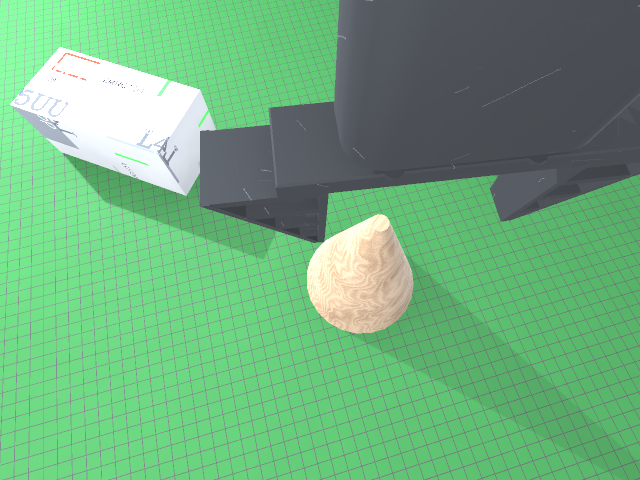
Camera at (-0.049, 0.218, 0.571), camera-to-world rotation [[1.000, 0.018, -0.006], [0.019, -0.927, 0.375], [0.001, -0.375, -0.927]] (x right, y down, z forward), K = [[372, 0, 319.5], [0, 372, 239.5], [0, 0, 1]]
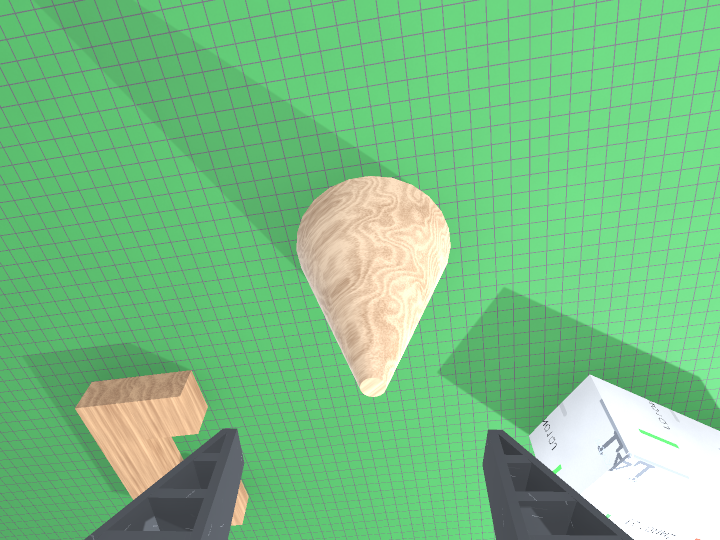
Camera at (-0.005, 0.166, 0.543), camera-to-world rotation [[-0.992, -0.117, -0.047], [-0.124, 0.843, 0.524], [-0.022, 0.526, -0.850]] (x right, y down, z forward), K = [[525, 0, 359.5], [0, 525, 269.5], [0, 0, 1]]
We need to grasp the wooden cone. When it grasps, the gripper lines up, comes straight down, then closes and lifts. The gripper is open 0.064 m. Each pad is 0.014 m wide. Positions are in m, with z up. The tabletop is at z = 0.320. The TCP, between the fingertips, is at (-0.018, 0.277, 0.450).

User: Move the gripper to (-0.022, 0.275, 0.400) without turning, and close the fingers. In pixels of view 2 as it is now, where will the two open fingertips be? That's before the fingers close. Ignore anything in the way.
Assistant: (283, 325) and (470, 325)

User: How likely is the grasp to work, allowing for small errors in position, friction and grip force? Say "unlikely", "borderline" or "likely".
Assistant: unlikely

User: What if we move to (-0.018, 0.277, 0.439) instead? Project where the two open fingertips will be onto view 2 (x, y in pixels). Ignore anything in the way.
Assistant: (249, 415) and (478, 416)

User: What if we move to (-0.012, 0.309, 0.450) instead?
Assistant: (221, 517) and (438, 519)
